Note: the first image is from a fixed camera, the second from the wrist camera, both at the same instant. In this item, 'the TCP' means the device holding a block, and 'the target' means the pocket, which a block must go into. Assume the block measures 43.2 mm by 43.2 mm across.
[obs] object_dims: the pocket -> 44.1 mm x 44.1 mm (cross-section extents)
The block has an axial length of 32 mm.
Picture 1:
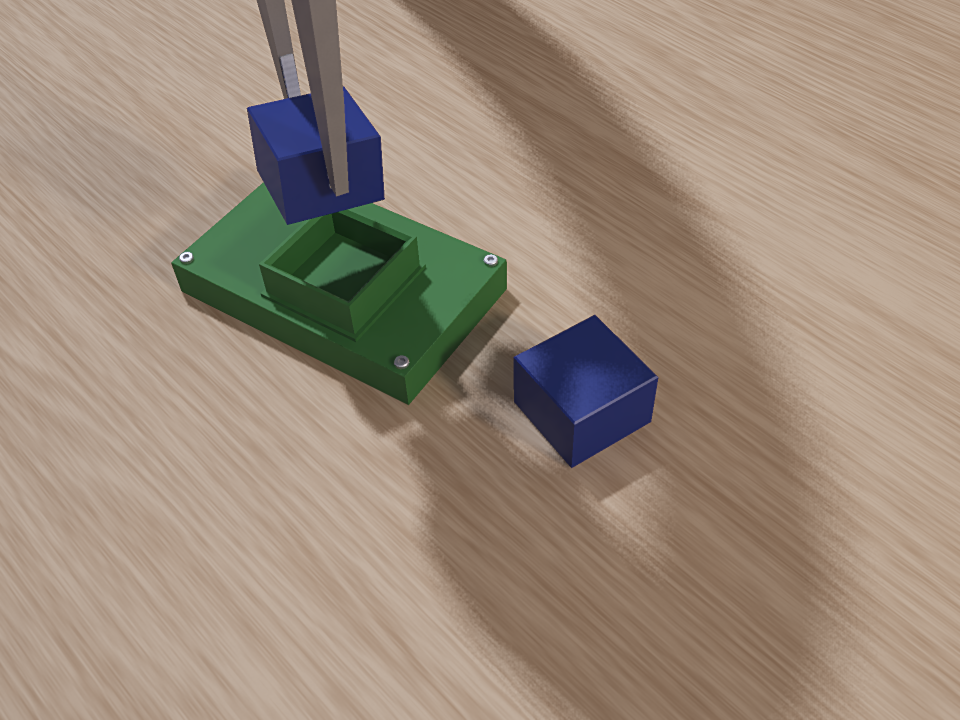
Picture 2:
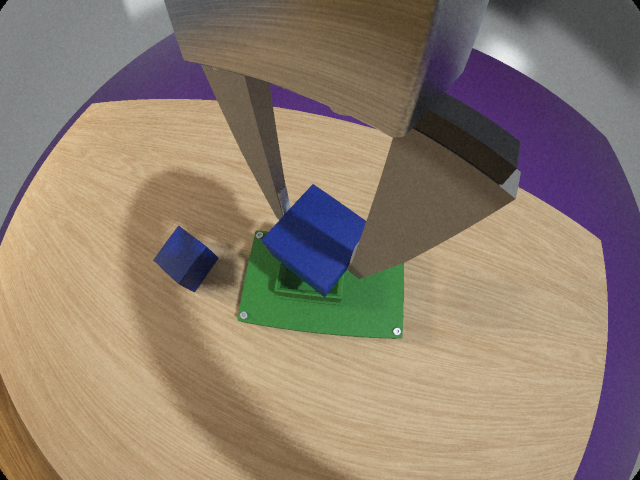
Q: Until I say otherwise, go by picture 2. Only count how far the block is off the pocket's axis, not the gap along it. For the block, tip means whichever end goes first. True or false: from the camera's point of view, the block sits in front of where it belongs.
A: True
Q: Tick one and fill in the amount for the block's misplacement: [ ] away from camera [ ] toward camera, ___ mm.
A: Toward camera, 3 mm
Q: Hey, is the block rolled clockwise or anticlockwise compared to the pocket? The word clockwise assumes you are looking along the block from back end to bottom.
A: Clockwise
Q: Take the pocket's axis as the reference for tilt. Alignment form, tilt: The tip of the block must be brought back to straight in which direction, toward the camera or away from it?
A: The tip must be brought back 6° toward the camera.
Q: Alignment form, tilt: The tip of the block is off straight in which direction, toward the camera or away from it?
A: The tip is off straight by 6° away from the camera.
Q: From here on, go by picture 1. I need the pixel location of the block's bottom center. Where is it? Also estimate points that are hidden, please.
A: (320, 186)
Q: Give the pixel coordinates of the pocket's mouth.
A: (338, 250)
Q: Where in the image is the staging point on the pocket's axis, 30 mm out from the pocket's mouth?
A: (328, 199)
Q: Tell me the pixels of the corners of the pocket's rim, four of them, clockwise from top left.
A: (269, 262), (329, 205), (405, 238), (347, 298)
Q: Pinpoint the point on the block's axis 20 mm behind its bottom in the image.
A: (315, 146)
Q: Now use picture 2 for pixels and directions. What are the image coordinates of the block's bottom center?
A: (319, 250)
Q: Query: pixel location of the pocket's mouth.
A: (311, 262)
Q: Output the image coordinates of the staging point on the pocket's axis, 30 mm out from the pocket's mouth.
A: (310, 248)
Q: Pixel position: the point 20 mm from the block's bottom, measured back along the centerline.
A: (319, 240)
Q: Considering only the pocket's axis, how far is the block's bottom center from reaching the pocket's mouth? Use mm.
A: 33 mm
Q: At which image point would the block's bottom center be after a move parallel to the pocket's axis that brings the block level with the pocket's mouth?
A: (319, 266)
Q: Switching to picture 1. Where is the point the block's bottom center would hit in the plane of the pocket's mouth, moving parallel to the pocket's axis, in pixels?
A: (331, 242)
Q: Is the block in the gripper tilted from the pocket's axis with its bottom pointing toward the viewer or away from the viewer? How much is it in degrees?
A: Toward, 5°
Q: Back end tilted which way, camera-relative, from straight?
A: Away from the camera.
